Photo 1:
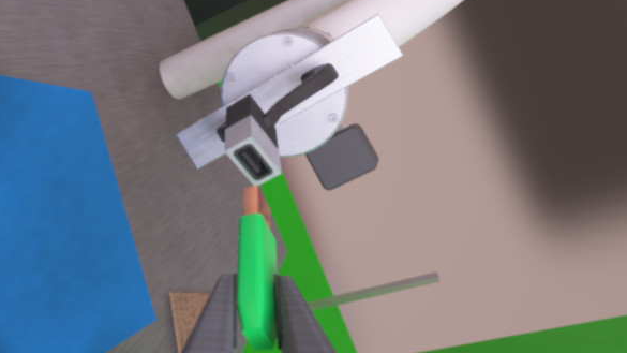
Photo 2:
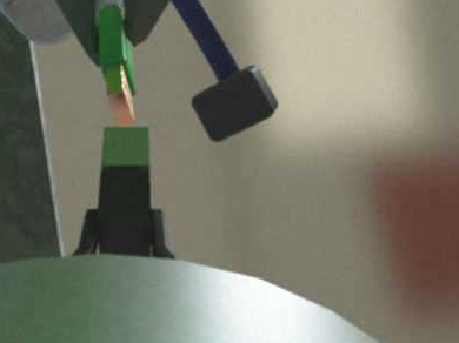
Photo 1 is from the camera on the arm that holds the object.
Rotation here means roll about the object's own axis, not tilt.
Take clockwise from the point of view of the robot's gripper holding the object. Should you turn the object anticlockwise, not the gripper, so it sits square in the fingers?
No
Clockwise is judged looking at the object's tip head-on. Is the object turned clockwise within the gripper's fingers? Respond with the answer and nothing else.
Yes
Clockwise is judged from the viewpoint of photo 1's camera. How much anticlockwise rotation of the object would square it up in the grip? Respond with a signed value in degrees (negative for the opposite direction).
-21
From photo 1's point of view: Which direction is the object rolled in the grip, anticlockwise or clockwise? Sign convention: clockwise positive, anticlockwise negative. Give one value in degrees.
-21
